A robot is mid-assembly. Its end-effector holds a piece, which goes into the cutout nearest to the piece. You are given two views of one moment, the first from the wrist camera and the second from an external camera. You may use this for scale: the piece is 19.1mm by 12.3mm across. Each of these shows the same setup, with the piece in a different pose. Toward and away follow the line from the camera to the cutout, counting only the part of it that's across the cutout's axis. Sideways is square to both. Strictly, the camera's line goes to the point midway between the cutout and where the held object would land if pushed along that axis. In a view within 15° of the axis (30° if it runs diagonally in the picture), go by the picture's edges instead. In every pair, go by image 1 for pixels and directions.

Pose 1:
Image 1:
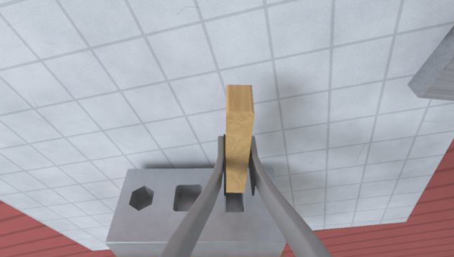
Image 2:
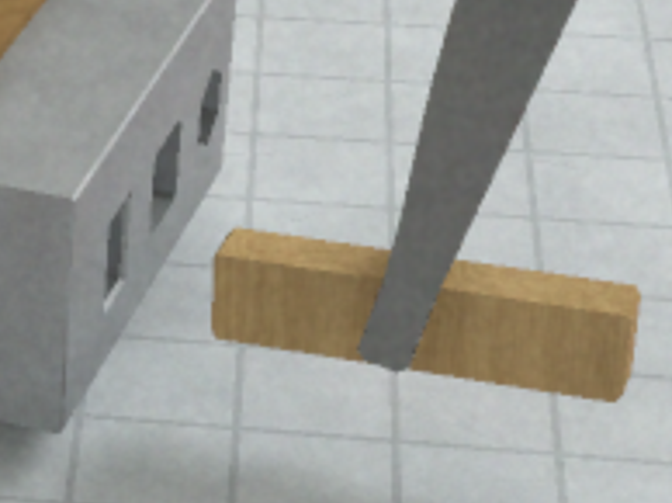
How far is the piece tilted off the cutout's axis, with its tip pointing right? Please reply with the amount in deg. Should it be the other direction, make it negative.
0
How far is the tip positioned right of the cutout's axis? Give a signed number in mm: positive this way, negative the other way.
-0.4
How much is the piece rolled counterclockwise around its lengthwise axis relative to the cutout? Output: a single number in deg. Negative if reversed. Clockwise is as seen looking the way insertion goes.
-2
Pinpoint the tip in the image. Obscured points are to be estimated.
[234, 179]

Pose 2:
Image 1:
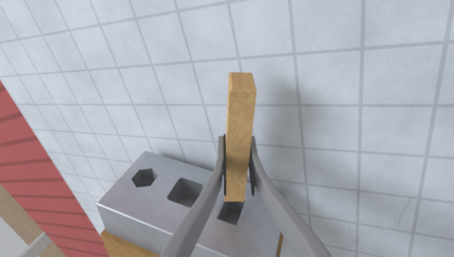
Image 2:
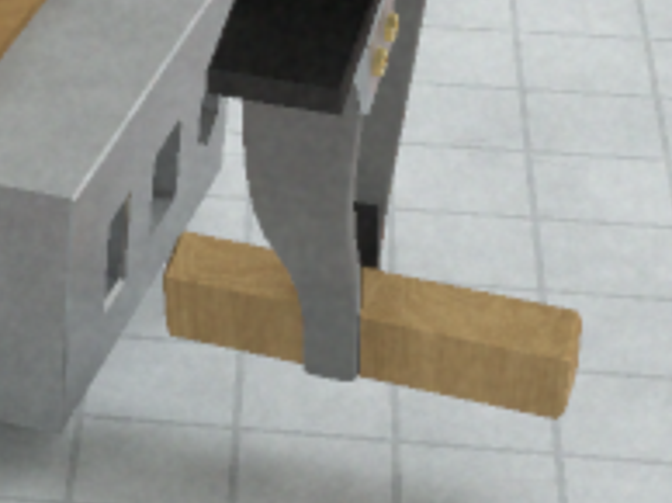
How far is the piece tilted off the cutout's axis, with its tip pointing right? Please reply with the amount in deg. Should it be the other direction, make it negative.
-1
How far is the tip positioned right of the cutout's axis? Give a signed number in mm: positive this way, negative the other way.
0.3
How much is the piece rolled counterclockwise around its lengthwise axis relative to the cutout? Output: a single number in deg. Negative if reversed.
21
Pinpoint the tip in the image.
[233, 189]

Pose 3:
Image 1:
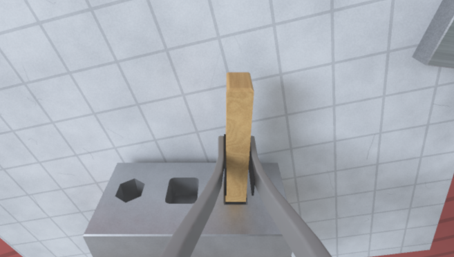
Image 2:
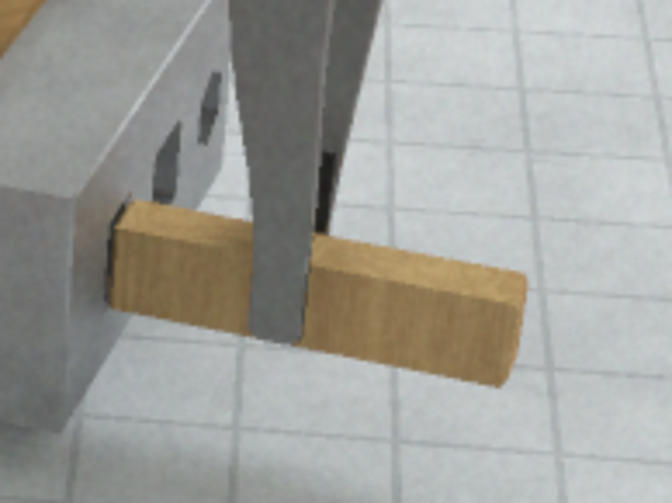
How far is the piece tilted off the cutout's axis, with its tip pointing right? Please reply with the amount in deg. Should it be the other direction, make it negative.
0
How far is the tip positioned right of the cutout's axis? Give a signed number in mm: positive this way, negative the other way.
0.0
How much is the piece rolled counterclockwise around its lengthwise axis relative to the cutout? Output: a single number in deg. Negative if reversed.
0
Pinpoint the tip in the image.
[235, 189]

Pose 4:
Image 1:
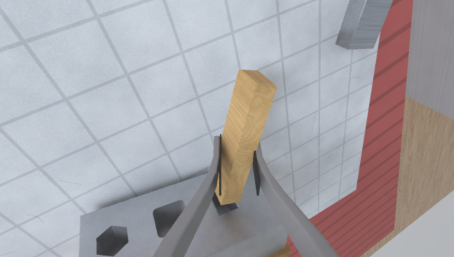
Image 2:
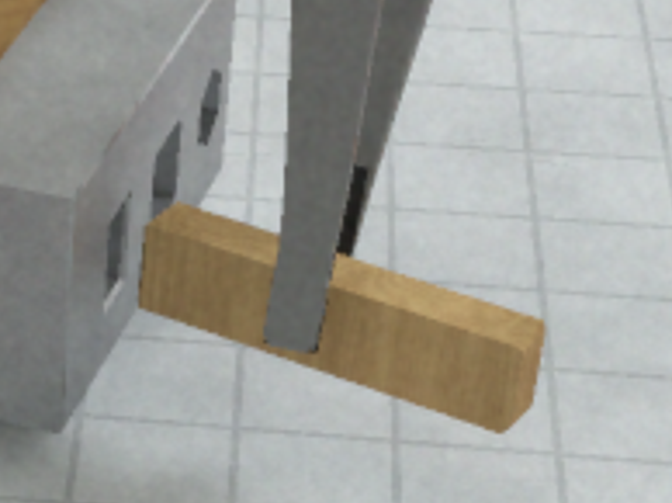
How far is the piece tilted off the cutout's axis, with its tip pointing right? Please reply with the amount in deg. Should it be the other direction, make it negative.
-12
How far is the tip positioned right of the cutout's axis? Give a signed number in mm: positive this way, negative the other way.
0.9
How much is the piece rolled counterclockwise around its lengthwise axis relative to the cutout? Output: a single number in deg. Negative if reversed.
-3
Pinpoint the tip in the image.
[224, 192]

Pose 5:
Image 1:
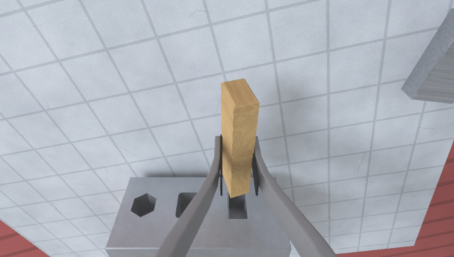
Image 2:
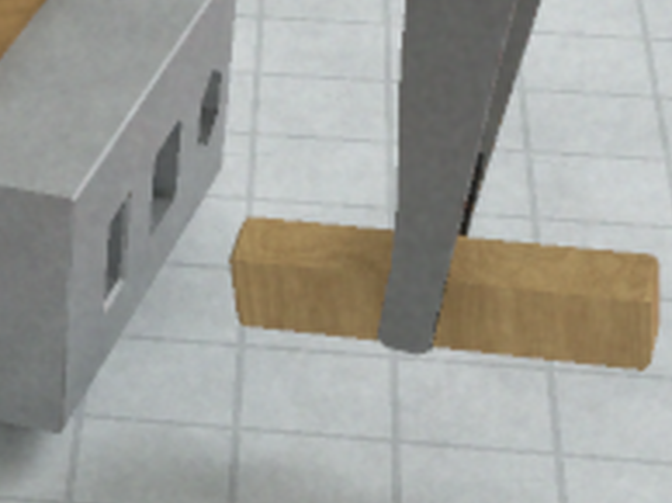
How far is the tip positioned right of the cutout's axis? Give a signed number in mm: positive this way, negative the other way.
-2.6
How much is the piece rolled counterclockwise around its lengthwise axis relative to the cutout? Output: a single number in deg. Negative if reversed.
17
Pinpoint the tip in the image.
[234, 183]

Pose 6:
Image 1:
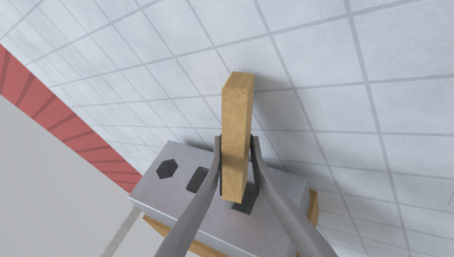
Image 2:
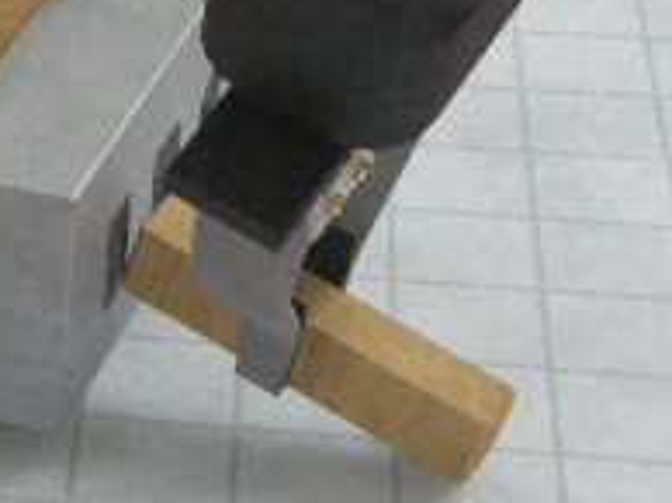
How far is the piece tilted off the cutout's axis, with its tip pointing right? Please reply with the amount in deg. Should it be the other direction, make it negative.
-18
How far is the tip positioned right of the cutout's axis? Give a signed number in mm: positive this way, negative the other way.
-5.0
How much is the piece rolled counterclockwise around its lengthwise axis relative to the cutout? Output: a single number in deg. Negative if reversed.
12
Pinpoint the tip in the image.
[234, 189]
